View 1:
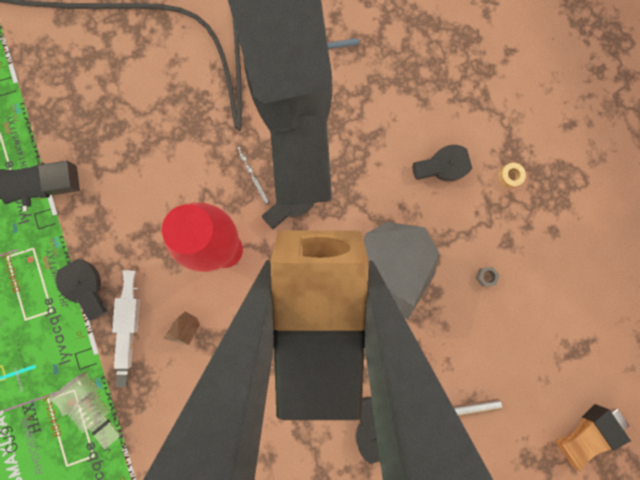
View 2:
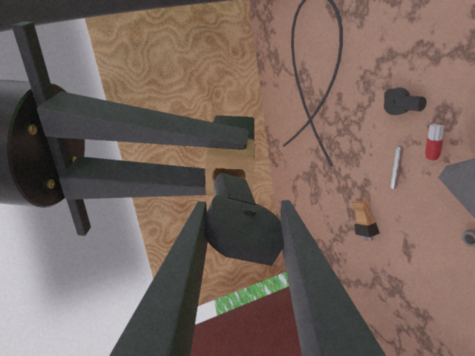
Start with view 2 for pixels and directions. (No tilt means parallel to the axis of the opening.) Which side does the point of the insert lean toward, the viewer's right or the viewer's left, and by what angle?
The viewer's left, 12°
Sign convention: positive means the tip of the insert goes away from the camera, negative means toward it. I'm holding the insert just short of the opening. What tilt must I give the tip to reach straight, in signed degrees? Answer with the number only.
-5
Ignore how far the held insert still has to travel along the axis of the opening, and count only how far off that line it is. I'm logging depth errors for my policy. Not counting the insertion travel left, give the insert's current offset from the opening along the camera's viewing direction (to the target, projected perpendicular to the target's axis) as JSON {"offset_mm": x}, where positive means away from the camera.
{"offset_mm": -5}
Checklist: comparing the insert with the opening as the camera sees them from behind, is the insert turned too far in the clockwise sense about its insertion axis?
Yes
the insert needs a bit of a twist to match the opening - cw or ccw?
ccw
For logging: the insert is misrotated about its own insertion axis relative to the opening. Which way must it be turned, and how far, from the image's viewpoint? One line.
counterclockwise 22 degrees
